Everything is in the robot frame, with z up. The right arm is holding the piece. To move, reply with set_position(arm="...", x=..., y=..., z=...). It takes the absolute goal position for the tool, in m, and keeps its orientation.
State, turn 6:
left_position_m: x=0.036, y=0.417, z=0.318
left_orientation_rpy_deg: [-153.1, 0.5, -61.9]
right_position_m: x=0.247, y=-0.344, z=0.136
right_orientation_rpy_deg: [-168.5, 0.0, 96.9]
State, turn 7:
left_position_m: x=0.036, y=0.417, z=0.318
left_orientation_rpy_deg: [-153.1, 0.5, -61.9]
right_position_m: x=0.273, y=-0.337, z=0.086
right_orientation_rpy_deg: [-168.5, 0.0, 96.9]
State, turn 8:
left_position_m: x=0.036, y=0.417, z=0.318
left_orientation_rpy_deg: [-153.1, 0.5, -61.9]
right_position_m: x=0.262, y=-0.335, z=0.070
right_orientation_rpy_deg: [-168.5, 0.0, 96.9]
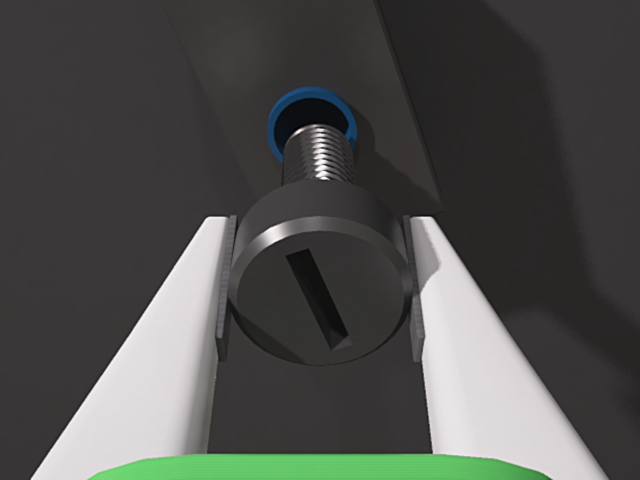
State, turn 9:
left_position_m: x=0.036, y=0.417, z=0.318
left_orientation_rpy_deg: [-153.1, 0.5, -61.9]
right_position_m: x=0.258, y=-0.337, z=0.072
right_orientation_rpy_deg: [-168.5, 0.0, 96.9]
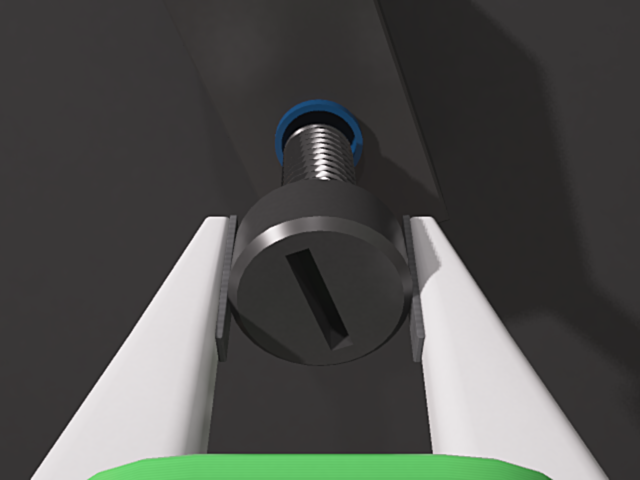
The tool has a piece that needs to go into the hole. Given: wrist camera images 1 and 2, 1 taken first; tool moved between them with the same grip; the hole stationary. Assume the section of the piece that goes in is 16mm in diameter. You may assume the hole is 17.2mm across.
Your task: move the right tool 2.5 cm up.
set_position(arm="right", x=0.258, y=-0.337, z=0.097)

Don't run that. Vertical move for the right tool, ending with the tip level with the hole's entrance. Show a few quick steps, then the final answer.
Now at x=0.258, y=-0.337, z=0.072
Move by x=0.000, y=0.000, z=-0.004
x: 0.258 + 0.000 = 0.258
y: -0.337 + 0.000 = -0.337
z: 0.072 - 0.004 = 0.068
Final answer: set_position(arm="right", x=0.258, y=-0.337, z=0.068)
